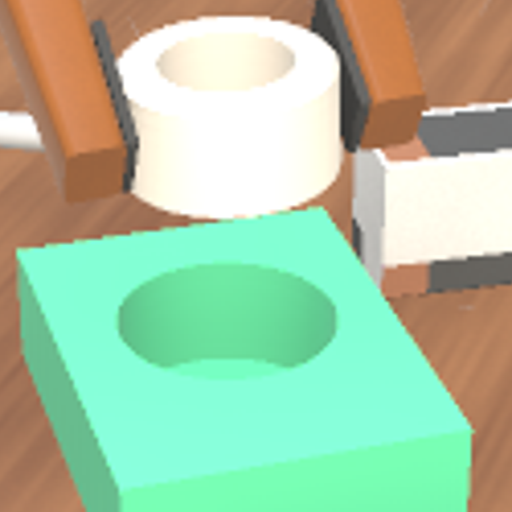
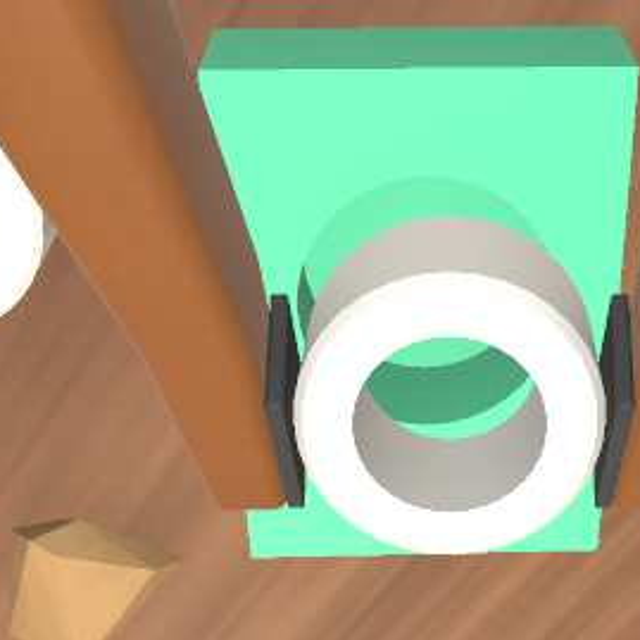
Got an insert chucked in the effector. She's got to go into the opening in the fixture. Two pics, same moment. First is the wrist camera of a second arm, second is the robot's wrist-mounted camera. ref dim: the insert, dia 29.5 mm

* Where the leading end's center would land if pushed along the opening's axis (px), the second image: (441, 276)
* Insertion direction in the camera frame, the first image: [-0.02, 0.87, 0.50]
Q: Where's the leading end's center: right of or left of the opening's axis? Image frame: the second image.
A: Right
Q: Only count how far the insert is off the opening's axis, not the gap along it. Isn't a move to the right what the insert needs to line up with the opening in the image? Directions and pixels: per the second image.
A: No
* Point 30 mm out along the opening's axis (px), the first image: (227, 120)
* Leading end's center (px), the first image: (231, 163)
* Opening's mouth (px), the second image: (427, 307)
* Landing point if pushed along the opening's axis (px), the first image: (230, 303)
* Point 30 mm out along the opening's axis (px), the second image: (437, 432)
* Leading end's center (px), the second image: (449, 358)
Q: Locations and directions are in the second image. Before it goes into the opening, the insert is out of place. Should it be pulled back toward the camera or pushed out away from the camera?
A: Pushed out
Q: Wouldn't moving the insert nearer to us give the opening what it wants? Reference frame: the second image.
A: No
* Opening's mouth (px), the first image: (227, 318)
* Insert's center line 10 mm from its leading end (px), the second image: (449, 403)
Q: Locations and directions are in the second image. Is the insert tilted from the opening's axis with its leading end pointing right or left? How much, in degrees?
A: 2° right
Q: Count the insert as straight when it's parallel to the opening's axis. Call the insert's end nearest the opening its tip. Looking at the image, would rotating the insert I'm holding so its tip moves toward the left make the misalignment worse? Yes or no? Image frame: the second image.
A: No
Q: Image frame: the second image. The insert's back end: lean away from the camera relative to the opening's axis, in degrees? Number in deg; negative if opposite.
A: -1
